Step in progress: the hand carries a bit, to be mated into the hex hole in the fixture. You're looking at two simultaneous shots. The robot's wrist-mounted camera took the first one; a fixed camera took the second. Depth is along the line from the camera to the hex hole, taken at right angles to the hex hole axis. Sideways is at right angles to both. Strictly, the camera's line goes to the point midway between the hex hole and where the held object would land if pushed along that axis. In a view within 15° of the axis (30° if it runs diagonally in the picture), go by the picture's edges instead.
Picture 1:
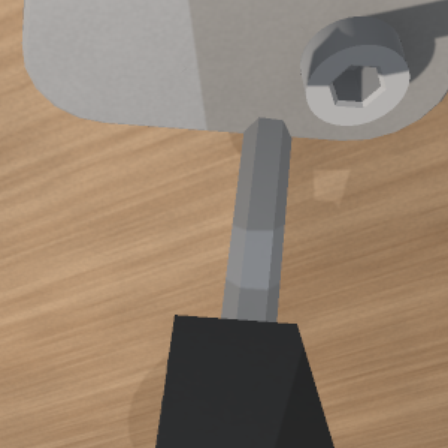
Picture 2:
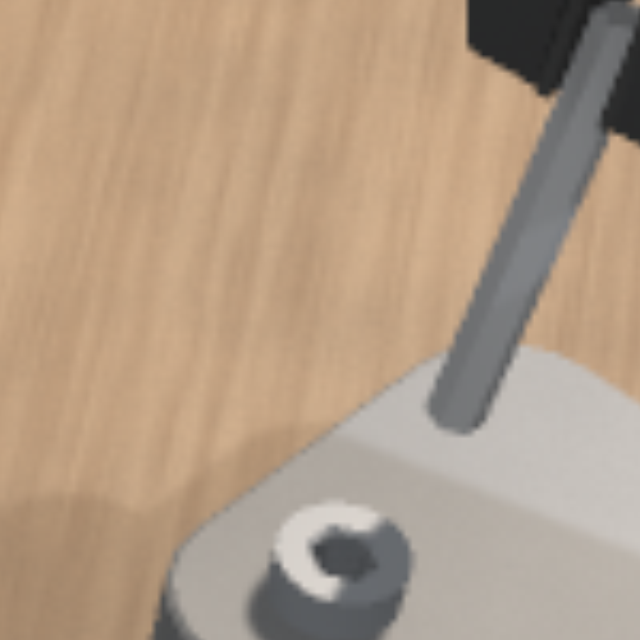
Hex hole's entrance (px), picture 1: (357,86)
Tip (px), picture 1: (268,133)
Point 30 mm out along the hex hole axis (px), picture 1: (402,266)
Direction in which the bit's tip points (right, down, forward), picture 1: [0.17, -0.78, 0.60]
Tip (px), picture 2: (453,418)
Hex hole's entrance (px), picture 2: (344,553)
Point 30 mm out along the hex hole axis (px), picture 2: (406,337)
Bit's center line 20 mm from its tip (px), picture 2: (524,254)
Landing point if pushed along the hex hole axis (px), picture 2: (431,488)
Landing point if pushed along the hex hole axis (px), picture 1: (258,78)
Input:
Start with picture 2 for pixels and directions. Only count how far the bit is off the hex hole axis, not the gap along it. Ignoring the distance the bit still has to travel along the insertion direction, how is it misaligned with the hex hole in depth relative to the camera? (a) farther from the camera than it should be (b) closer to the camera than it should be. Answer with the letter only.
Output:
a
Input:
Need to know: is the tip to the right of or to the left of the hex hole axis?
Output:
Right
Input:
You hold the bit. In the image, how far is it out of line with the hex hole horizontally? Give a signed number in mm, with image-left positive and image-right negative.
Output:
-6.1 mm
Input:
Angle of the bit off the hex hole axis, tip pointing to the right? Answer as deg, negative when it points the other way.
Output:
-5
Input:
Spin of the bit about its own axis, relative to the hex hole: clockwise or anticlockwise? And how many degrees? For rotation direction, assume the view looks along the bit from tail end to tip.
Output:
Anticlockwise, 5 degrees
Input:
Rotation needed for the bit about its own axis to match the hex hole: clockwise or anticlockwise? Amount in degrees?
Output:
Clockwise, 5 degrees
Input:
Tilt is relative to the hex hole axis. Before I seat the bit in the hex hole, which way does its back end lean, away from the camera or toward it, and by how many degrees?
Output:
Away from the camera, by 9 degrees.
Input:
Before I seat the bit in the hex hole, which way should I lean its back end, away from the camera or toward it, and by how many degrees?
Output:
Toward the camera, by 9 degrees.
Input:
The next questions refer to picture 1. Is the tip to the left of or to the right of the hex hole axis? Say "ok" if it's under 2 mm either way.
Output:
Left
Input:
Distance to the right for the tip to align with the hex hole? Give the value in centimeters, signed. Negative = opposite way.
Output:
1.16
